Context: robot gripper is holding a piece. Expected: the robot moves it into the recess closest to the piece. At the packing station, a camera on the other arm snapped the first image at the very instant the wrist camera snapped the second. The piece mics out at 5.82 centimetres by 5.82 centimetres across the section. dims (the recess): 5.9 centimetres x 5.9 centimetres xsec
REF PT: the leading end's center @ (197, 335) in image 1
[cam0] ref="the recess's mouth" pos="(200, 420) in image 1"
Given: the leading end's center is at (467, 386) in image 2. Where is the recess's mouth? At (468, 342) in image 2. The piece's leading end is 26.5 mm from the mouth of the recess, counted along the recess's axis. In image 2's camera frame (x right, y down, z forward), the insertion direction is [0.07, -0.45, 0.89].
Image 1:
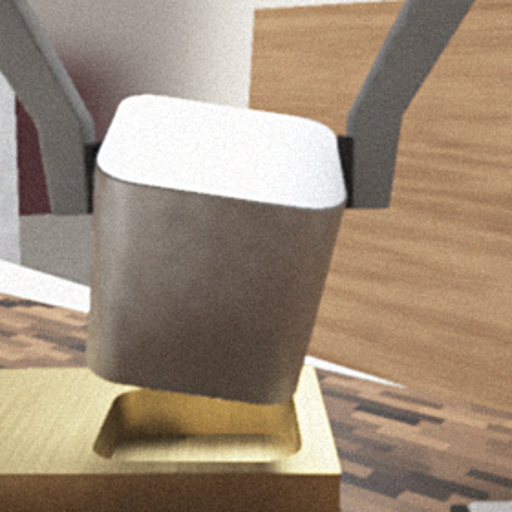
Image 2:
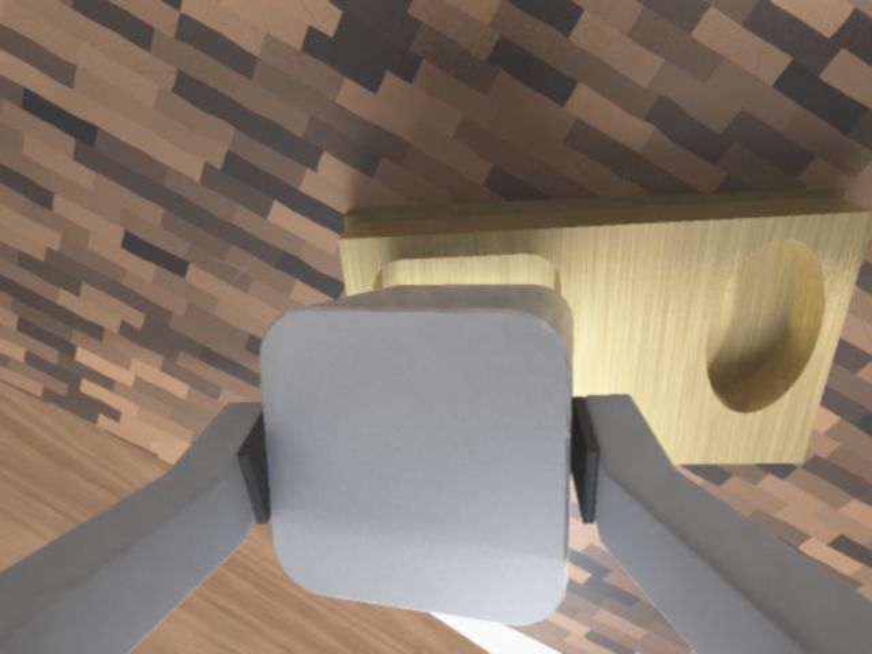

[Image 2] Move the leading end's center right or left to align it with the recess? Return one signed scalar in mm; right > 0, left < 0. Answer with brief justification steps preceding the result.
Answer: Leading end at (467, 386), recess at (468, 342)
Gap along the axis ≈ 26.5 mm
Pushed straight in, it lands at (468, 342)
Its miss has a component of 0.8 px right
Scale that way ≈ 3.06 px/mm
Offset = 0.8 / 3.06 = 0.3 mm
So: -0.3
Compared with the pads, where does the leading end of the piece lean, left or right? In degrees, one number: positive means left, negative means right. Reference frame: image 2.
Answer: -10
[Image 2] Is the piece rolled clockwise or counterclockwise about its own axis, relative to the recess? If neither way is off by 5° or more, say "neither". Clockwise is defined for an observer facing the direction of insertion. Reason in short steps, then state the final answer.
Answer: Across its leading end, its midline runs from (373, 382) to (570, 391)
Matched to the recess, that would run from (373, 382) to (570, 391)
So it's rolled about 0°
So: neither
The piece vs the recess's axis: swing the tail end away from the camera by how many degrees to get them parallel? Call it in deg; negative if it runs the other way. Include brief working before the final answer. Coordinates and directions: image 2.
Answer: Leading end at (467, 386)
50 mm back along its center line: (415, 453)
If it were straight, that would be at (462, 524)
The difference has a component of 56.3 px toward the camera
At about 3.85 px/mm, that's 56.3 / 3.85 = 14.6 mm
Its tail end leans asin(14.6 / 50) = 17° that way, so its leading end points away from the camera
So: 17
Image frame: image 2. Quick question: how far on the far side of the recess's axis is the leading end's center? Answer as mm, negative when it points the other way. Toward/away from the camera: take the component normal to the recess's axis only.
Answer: 0.0
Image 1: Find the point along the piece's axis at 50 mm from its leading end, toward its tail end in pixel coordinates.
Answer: (221, 170)
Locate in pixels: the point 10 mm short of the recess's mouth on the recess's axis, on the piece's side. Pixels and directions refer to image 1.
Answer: (199, 388)
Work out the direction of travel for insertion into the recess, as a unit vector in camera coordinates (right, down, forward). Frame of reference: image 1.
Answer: [0.03, 0.94, 0.35]
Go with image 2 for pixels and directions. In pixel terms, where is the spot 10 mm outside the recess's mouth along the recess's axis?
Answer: (467, 357)
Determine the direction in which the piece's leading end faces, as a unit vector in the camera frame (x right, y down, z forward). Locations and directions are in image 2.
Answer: [0.26, -0.15, 0.95]
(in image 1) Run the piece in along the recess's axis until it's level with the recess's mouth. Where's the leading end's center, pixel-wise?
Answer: (199, 420)
